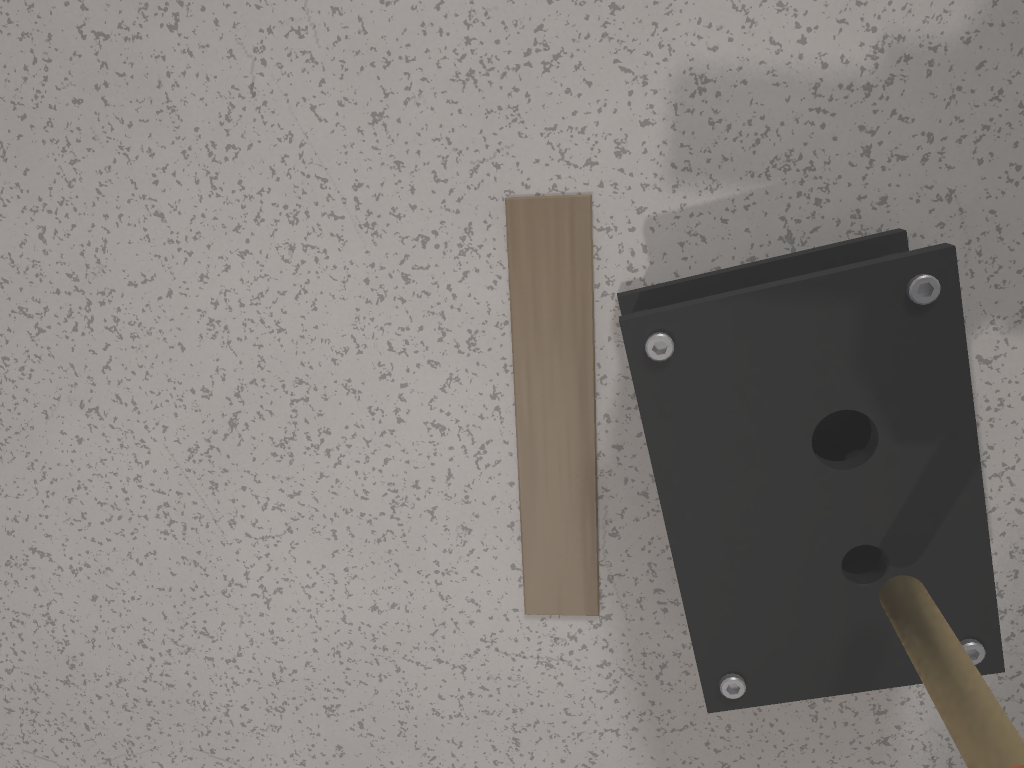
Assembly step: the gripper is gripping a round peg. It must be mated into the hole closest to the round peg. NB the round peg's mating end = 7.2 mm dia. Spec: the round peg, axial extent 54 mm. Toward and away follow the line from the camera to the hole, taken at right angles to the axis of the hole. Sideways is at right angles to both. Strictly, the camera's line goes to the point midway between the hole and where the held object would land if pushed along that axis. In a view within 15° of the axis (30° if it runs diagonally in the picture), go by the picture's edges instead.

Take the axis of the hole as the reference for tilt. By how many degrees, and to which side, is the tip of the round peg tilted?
2° to the right
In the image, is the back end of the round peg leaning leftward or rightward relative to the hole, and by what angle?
Leftward, 2°
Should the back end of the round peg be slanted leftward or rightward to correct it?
It should be slanted rightward.
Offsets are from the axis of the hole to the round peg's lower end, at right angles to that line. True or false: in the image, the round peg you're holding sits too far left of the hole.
False
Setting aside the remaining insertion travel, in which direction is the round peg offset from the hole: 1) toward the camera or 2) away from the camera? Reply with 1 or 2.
2
